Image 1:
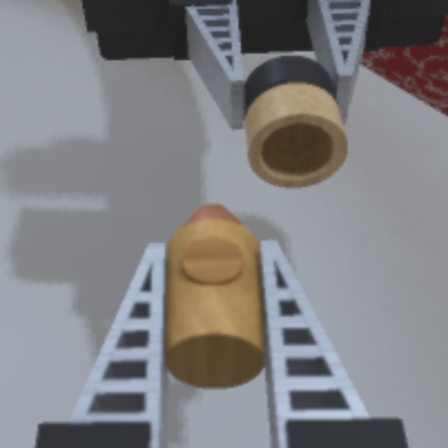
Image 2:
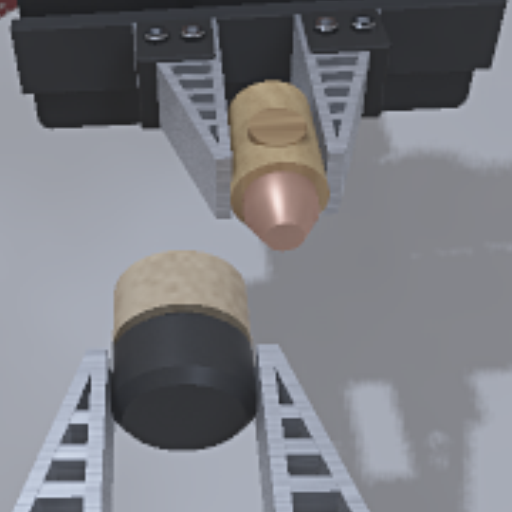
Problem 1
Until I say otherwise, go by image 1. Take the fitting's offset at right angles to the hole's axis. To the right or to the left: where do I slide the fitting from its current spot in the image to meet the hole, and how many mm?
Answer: To the right, 19.4 mm
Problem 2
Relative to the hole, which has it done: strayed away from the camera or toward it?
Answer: away
